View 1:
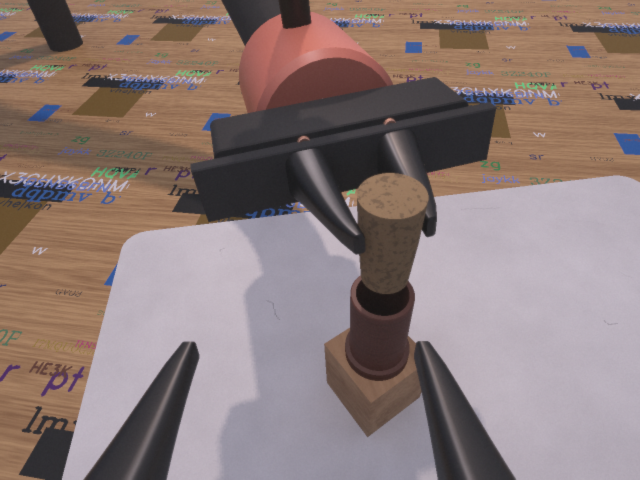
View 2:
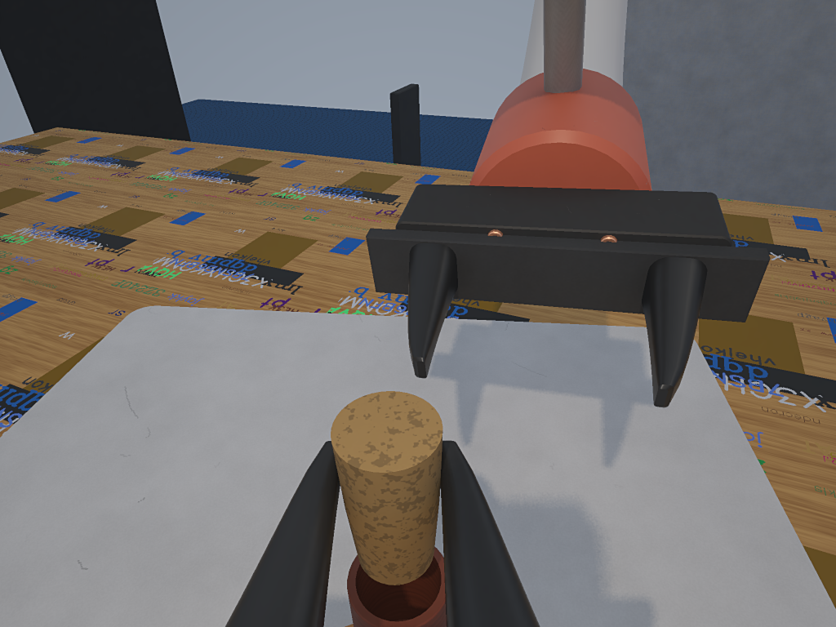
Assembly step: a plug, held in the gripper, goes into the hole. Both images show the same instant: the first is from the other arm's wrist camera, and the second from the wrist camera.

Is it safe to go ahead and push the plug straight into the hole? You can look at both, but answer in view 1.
Yes. It's lined up and straight, so slide it straight in.
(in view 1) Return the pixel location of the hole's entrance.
(382, 293)
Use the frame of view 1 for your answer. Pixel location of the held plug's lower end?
(384, 274)
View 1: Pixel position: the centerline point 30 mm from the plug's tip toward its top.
(390, 213)
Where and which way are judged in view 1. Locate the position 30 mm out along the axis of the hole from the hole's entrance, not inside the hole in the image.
(388, 238)
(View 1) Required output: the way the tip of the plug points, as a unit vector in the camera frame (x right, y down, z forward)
[0.04, 0.69, 0.72]
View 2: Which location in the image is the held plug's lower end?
(396, 548)
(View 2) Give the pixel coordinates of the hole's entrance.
(398, 577)
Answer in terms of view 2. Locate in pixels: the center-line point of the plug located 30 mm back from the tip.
(388, 456)
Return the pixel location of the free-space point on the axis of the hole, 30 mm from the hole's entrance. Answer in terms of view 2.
(391, 494)
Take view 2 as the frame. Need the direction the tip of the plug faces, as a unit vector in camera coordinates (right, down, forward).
[0.03, 0.84, 0.55]
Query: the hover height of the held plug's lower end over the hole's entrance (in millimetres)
11.4 mm
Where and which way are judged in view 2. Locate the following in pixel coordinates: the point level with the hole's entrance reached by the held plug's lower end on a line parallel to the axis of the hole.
(398, 577)
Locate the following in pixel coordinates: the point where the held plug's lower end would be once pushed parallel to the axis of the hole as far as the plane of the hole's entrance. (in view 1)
(382, 293)
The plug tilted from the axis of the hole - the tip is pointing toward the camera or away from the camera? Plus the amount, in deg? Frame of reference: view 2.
0°
